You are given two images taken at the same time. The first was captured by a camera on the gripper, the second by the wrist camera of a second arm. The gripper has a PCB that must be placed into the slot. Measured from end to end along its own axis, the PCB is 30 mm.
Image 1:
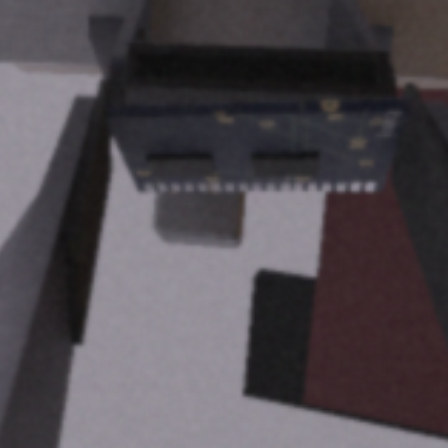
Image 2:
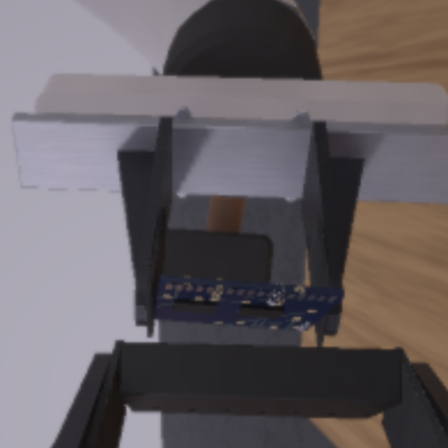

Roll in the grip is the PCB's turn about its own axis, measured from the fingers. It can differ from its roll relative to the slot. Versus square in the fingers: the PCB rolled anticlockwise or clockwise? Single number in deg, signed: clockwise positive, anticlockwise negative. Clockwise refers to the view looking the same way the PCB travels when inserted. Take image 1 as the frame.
0
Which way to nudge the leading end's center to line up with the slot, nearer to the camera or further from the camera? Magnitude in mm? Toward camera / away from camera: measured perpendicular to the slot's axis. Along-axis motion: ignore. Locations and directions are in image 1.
further, 21 mm
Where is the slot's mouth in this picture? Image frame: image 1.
(255, 67)
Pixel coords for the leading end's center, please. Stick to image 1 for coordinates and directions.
(257, 187)
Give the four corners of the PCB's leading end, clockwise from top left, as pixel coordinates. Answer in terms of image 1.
(139, 182), (381, 181), (382, 191), (138, 192)
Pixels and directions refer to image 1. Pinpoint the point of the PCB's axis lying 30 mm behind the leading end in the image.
(251, 107)
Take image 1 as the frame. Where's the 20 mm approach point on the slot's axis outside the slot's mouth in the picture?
(266, 5)
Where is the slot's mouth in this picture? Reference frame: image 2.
(248, 393)
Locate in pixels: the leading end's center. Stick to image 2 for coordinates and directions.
(252, 285)
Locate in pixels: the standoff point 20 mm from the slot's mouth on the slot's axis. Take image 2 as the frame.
(242, 407)
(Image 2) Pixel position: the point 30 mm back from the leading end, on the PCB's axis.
(230, 322)
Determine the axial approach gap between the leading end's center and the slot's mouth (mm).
3 mm
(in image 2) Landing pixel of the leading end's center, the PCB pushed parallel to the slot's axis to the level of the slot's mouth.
(254, 280)
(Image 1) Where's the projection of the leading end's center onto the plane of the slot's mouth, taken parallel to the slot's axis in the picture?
(255, 194)
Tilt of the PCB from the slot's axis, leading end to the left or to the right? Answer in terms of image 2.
right
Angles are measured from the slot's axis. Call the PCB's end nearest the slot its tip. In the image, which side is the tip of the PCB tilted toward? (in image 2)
Right
